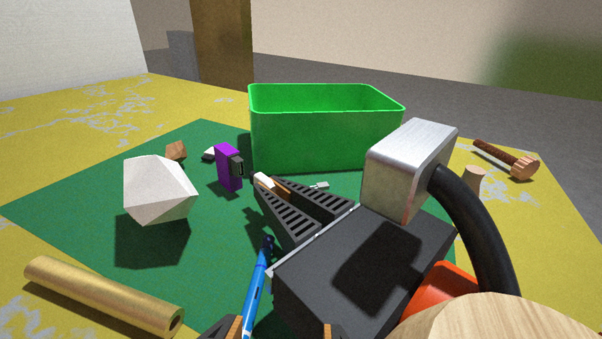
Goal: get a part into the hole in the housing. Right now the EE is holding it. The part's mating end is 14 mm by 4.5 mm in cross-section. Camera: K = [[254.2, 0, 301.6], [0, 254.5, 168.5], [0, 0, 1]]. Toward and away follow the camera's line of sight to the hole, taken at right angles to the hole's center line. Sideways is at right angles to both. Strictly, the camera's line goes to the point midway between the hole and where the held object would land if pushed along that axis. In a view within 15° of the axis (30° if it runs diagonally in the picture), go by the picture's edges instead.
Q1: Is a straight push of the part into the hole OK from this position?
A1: Yes. It's lined up and straight, so slide it straight in.
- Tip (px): x=251, y=177
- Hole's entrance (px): x=240, y=169
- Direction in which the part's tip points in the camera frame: [-0.69, -0.42, 0.58]
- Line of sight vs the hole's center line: 43°
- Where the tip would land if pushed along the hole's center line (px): x=240, y=169
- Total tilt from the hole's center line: 0°
